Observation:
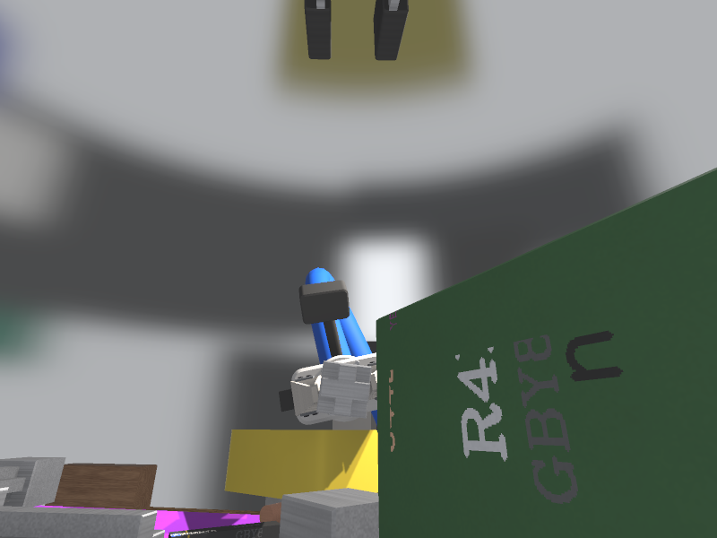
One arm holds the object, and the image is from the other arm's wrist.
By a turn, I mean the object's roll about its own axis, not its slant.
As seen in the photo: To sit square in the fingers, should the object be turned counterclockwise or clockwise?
counterclockwise
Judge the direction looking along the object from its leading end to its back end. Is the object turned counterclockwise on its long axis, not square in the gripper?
no
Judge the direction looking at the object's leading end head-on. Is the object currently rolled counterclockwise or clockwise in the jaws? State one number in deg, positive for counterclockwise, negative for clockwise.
-18
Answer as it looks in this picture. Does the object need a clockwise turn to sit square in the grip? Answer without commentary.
no
